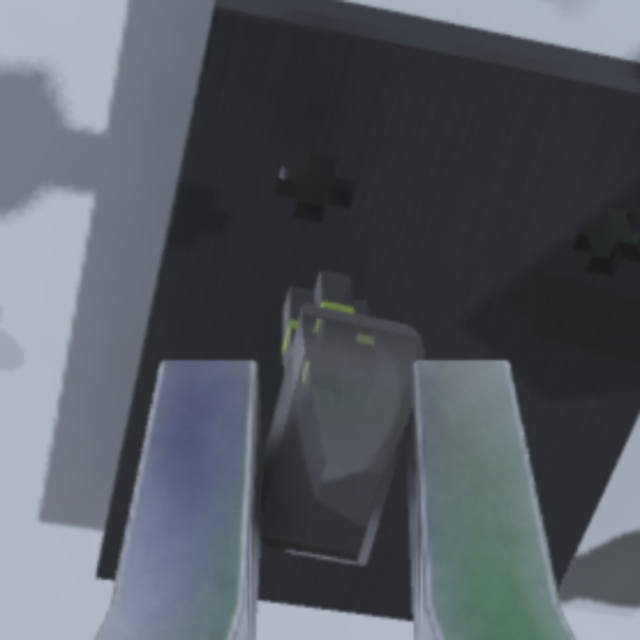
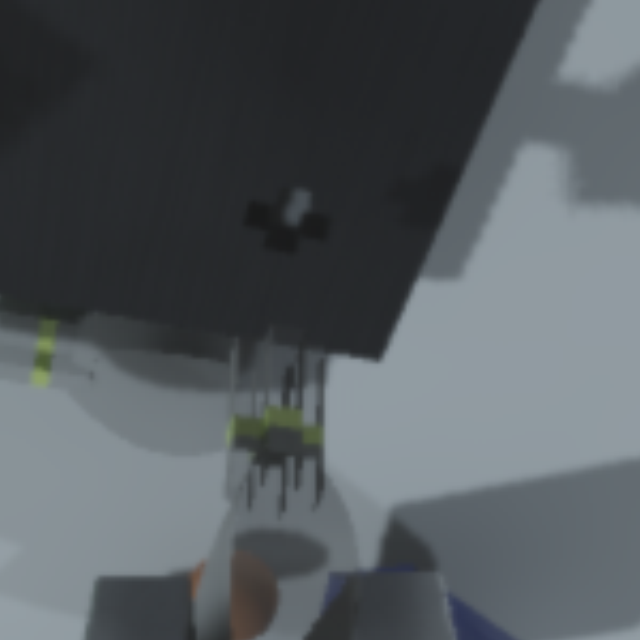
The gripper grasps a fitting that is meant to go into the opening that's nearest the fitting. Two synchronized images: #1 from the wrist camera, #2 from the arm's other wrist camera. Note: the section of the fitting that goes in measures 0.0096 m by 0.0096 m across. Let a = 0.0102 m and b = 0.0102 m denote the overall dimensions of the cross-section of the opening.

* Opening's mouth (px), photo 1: [316, 188]
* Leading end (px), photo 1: [325, 307]
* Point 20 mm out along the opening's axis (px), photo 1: [321, 274]
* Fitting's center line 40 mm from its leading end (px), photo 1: [339, 480]
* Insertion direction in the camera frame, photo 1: [-0.04, -0.58, 0.81]
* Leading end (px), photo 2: [278, 347]
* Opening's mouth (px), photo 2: [288, 221]
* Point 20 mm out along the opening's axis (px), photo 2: [282, 350]
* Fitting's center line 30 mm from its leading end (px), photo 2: [269, 610]
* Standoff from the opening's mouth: 22.3 mm
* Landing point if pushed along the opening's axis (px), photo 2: [285, 201]
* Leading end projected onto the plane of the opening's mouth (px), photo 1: [318, 208]
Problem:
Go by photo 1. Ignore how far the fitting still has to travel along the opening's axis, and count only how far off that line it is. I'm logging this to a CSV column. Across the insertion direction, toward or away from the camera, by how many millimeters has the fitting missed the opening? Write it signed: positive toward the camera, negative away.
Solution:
-3.1
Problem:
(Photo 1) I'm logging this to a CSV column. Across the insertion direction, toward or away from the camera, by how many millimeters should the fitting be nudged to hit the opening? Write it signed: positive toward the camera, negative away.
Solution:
3.1
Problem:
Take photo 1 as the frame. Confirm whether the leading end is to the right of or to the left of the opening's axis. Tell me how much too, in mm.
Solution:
Right, 0.1 mm
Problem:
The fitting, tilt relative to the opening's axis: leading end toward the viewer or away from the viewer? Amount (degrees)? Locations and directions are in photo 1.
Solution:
Away, 11°
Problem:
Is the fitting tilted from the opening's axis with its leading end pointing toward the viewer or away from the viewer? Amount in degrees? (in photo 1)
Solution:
Away, 11°
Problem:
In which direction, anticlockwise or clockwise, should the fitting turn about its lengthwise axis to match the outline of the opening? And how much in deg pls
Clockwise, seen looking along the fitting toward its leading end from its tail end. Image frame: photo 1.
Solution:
Anticlockwise, 1°
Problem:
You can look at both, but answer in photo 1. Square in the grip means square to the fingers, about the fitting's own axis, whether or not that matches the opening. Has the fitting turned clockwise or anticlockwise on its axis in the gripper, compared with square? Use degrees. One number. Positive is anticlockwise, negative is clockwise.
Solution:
-14
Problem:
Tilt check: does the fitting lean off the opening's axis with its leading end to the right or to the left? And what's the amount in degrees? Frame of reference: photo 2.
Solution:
Left, 1°
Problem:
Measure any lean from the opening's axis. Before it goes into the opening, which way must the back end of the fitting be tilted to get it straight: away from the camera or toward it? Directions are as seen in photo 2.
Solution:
The back end must be tilted 11° toward the camera.
